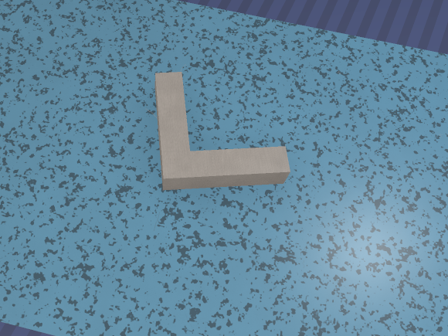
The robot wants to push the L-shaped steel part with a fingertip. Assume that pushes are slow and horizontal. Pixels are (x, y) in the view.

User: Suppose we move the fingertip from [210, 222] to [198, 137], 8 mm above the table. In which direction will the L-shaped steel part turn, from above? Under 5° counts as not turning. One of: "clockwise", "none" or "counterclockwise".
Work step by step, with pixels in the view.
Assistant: In the view, it goes mostly up.
The center of mass is at [200, 145].
The push's line passes through the center of mass.
Pushing up, through the center of mass, slides it with almost no turn.
Answer: none
